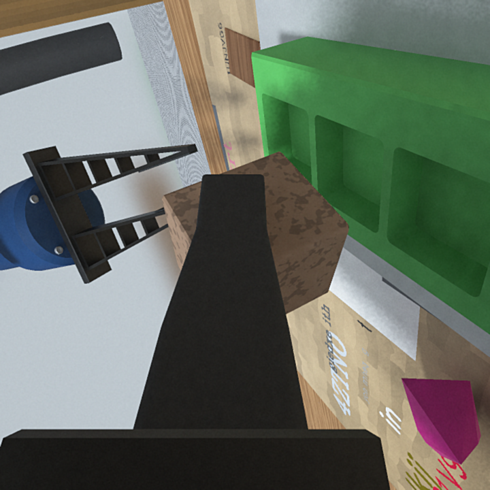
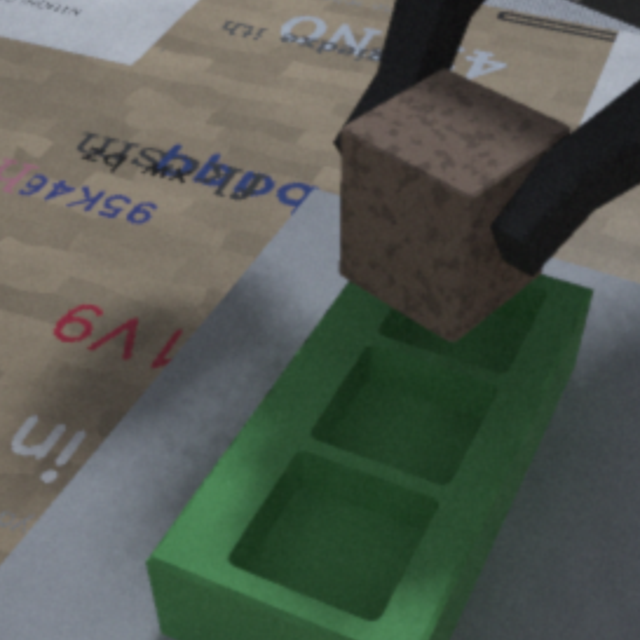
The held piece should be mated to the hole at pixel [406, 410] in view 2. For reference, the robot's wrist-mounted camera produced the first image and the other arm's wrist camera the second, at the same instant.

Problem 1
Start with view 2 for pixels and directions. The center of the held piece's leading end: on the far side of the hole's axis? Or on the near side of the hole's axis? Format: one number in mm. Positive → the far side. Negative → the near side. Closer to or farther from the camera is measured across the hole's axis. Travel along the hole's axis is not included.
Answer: 14.0
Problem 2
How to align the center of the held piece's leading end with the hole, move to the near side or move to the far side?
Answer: Near side
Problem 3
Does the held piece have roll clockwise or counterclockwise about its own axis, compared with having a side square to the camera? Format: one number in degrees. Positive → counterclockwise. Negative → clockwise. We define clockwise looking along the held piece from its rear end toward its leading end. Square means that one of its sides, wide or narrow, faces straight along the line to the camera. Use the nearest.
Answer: -35
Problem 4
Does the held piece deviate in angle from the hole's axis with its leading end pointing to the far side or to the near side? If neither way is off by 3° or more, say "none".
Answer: none
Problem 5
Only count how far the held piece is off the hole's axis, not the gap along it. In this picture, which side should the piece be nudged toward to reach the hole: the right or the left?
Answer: It should be nudged toward the left.
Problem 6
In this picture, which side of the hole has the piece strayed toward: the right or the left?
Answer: It has strayed toward the right.
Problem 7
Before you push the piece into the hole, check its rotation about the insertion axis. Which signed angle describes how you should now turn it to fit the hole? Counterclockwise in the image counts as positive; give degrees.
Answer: +18°
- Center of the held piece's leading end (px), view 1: x=305, y=223
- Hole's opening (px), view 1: x=345, y=173
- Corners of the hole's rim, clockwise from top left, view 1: x=314, y=113, x=384, y=141, x=378, y=235, x=318, y=196
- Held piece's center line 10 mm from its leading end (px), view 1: x=273, y=238
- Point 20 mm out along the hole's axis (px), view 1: x=292, y=195
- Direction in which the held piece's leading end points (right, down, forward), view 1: [0.87, -0.39, 0.29]
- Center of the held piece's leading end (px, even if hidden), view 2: x=441, y=273
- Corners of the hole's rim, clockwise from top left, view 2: x=368, y=342, x=500, y=386, x=448, y=487, x=306, y=436
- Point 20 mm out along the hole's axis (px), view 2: x=412, y=340
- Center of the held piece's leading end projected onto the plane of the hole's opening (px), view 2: x=431, y=366
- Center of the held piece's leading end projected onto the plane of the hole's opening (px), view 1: x=379, y=190
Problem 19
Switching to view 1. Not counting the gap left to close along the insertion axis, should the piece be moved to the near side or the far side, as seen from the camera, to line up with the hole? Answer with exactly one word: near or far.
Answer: far
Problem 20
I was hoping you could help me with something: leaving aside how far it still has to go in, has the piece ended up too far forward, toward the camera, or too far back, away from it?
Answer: forward
